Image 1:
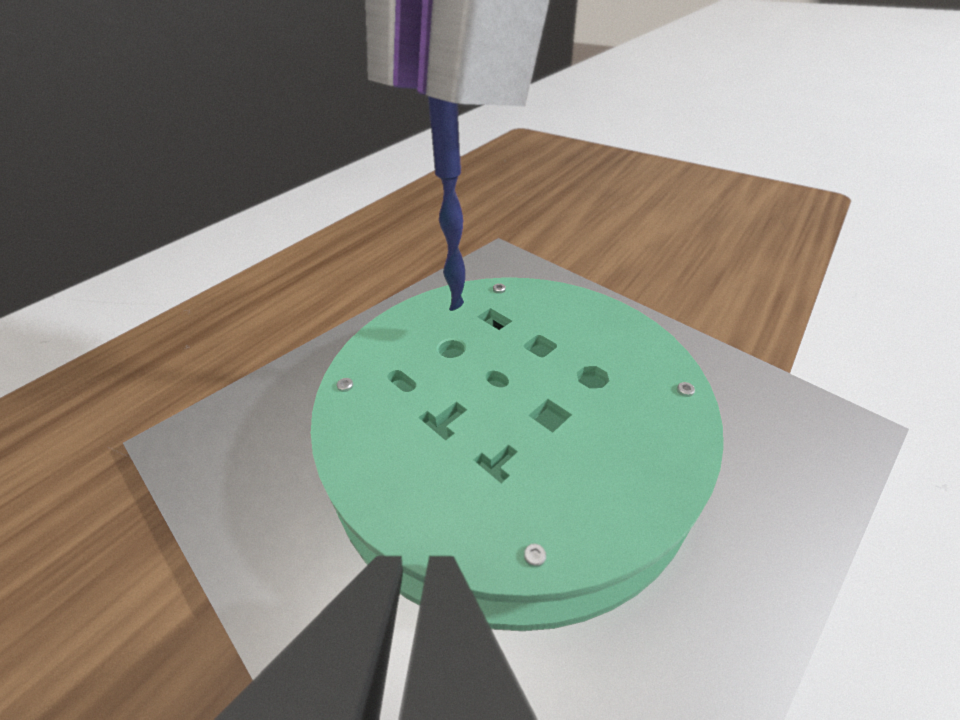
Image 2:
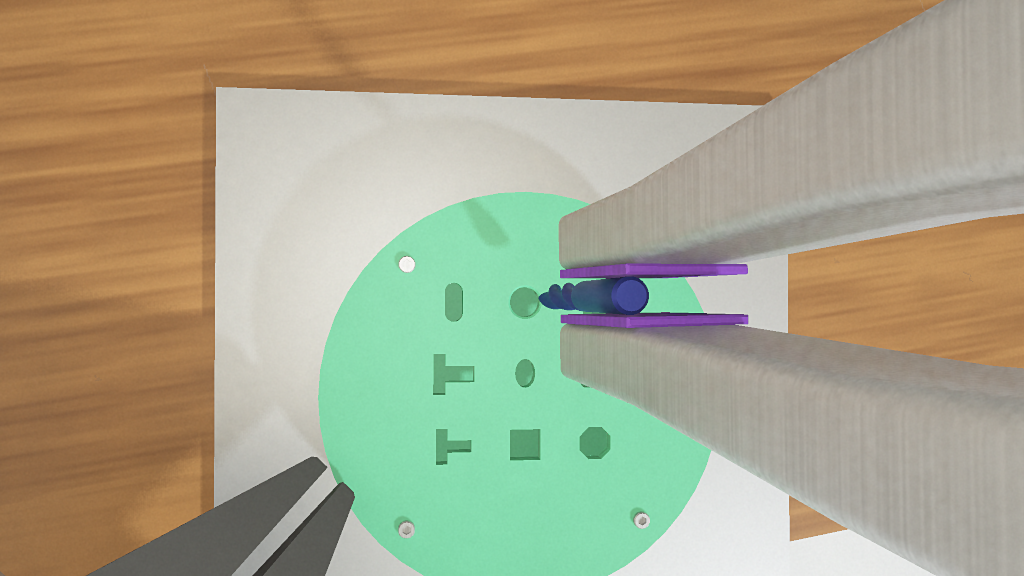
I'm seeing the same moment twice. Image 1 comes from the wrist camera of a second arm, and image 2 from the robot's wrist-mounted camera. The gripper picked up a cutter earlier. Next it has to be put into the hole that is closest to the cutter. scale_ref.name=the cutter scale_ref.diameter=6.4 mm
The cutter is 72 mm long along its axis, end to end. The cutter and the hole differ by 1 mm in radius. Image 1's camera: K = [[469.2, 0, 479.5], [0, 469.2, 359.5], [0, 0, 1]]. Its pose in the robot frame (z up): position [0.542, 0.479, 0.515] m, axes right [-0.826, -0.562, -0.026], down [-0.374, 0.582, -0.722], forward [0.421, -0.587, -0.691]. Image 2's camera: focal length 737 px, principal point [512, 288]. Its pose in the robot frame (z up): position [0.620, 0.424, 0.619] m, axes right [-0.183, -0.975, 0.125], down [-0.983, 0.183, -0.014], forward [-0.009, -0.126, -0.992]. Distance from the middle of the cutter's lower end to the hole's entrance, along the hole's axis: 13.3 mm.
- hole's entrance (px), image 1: [451, 347]
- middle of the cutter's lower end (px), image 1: [456, 305]
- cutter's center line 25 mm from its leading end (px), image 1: [451, 229]
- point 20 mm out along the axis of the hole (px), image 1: [446, 296]
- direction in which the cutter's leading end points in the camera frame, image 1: [0.02, 0.73, 0.69]
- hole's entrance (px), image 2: [525, 302]
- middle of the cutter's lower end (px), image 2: [550, 296]
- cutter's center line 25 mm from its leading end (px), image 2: [570, 296]
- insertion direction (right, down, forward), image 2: [-0.13, 0.01, 0.99]
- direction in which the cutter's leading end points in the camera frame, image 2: [-0.14, 0.01, 0.99]
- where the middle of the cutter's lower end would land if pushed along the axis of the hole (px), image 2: [541, 296]
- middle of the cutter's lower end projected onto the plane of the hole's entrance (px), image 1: [459, 338]
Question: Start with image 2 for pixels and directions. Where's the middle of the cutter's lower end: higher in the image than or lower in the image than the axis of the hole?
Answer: higher
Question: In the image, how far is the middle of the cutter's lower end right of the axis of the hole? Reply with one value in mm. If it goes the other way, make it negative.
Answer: 4.7
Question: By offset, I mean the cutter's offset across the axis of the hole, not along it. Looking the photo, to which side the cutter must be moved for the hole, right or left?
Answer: Left
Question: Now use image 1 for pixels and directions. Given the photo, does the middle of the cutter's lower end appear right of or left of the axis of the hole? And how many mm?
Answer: 2.7 mm right
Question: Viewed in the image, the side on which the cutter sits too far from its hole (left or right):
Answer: Right
